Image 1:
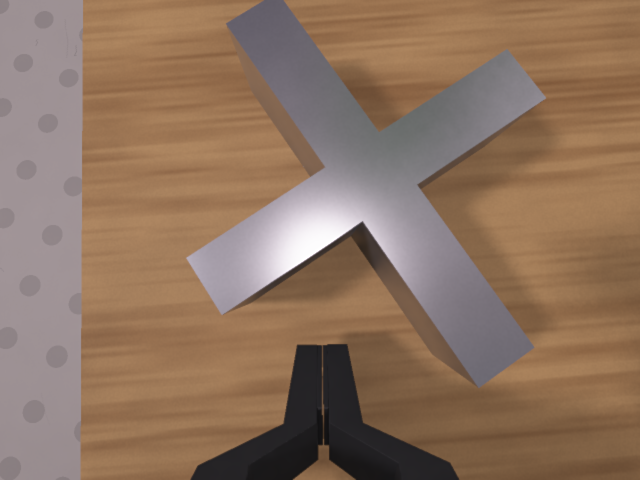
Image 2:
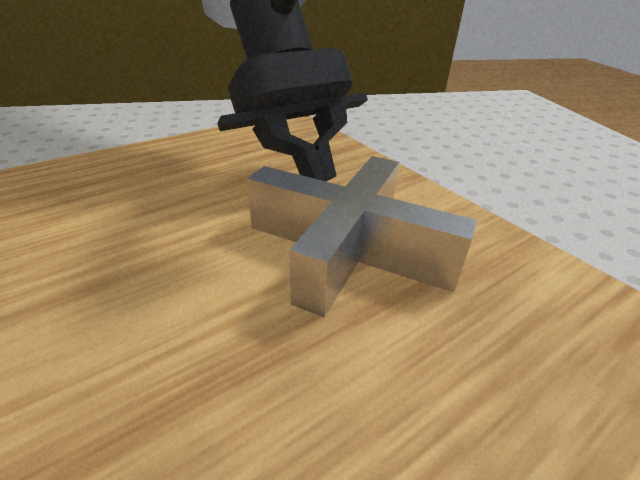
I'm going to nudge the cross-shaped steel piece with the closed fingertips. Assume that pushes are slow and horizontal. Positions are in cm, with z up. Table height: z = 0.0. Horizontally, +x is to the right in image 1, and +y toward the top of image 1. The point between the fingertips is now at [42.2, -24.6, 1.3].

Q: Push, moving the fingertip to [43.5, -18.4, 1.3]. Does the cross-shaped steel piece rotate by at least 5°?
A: No.

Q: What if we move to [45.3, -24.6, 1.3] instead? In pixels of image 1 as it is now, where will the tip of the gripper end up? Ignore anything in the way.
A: [420, 364]

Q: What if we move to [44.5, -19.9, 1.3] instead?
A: [393, 221]
